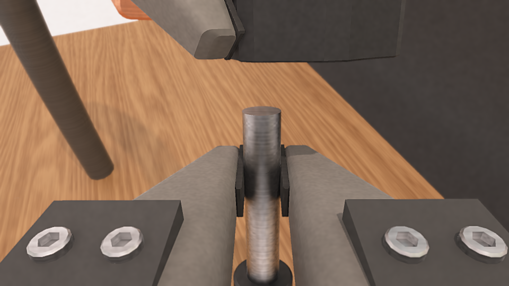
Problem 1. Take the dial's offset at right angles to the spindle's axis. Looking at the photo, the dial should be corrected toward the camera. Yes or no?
Yes
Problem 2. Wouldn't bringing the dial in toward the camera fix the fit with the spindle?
Yes
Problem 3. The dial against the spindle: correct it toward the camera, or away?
toward the camera
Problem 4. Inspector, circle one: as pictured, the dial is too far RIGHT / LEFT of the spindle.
Right
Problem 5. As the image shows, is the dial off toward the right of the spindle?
Yes
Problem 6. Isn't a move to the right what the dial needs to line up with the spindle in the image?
No
